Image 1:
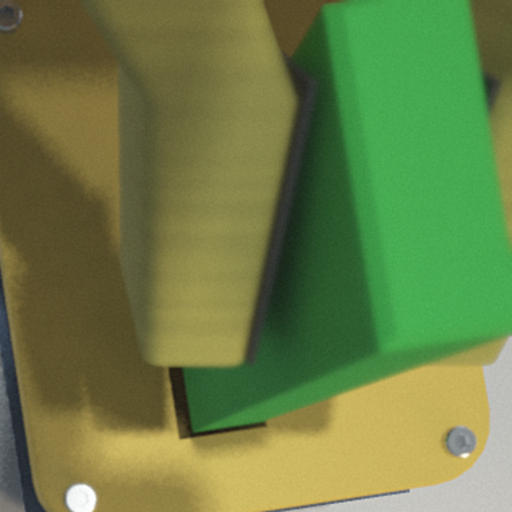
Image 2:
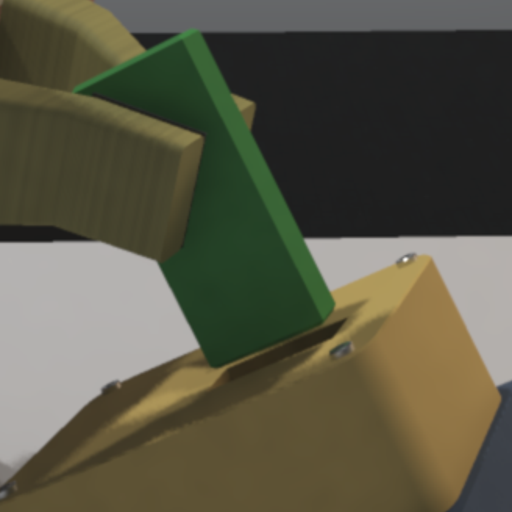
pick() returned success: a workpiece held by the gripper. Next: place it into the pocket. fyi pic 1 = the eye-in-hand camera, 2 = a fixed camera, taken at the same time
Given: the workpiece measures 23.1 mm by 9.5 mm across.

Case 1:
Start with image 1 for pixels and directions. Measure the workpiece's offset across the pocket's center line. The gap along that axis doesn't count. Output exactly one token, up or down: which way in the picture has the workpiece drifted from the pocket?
down

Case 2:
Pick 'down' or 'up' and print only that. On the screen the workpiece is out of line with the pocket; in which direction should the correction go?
up

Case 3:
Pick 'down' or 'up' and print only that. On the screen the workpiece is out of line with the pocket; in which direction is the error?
down

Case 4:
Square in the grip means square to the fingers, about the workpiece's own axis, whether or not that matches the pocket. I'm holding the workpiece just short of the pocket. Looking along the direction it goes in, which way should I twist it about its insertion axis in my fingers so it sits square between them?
Clockwise

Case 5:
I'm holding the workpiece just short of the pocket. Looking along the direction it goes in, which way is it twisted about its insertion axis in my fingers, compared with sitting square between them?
Counterclockwise

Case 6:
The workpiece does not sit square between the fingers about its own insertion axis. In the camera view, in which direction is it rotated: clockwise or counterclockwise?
Counterclockwise
